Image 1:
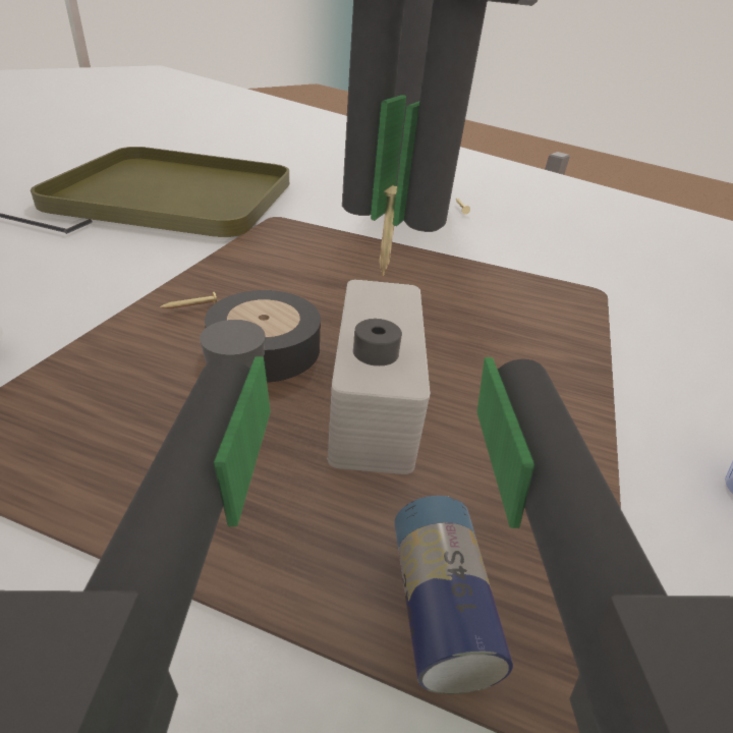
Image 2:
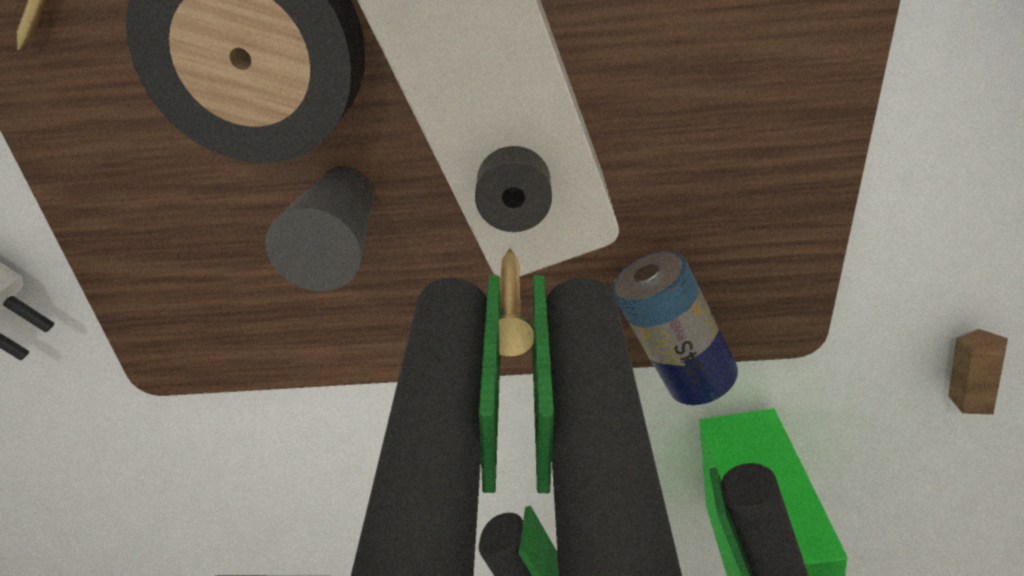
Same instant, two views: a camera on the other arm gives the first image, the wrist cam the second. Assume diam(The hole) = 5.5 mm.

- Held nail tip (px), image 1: (382,275)
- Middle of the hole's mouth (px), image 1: (378,330)
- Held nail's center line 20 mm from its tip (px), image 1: (389,222)
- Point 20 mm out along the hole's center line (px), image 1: (383,284)
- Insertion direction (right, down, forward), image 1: [-0.09, 0.80, 0.60]
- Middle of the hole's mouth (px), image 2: (513,198)
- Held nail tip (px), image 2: (509,249)
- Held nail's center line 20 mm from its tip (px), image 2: (510,301)
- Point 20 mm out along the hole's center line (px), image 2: (512,236)
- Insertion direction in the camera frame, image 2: [0.01, -0.53, 0.85]
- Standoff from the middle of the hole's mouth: 24.0 mm
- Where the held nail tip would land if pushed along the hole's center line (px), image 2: (510,202)
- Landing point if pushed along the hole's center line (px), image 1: (376,331)
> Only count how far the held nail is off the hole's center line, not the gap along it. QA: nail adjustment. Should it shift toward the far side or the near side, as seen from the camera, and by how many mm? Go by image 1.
Far side, 0.7 mm
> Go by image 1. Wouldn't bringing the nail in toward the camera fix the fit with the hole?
No
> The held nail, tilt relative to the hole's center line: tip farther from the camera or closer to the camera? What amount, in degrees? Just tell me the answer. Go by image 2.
0 degrees
